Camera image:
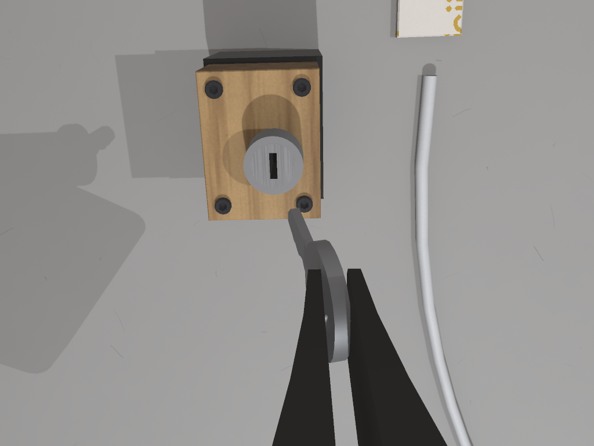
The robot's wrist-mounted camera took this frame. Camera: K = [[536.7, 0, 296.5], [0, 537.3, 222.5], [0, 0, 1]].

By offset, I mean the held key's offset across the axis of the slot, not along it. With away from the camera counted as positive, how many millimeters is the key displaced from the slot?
1 mm
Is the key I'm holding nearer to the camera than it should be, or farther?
It's farther than it should be.
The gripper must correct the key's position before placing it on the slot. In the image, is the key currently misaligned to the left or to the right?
To the right
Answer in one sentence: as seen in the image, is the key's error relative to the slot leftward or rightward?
Its error is rightward.
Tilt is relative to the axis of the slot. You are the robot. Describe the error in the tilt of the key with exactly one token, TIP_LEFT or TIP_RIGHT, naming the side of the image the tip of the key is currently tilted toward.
TIP_LEFT
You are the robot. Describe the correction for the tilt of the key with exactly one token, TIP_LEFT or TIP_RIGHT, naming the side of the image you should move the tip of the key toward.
TIP_RIGHT
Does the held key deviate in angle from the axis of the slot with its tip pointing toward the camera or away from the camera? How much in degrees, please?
toward, 11°
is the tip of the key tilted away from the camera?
no
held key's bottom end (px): (292, 215)
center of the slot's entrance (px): (273, 166)
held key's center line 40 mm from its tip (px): (339, 334)
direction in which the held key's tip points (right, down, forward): [-0.22, -0.54, 0.82]
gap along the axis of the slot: 39 mm
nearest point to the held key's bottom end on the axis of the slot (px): (265, 208)
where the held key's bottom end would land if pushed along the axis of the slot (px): (294, 171)
